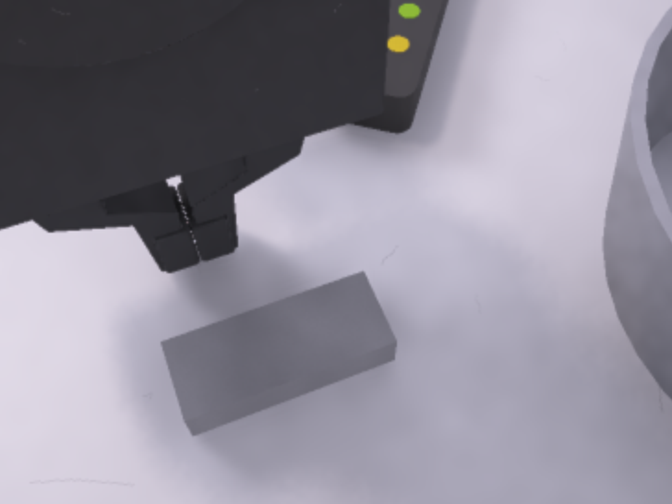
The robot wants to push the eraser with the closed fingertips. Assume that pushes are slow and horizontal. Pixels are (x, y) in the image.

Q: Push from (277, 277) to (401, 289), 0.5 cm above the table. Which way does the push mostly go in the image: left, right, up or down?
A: right

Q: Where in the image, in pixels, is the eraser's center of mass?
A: (280, 351)

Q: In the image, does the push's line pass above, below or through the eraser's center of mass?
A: Above it

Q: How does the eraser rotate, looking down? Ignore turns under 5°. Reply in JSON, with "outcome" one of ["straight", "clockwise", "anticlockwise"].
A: {"outcome": "clockwise"}
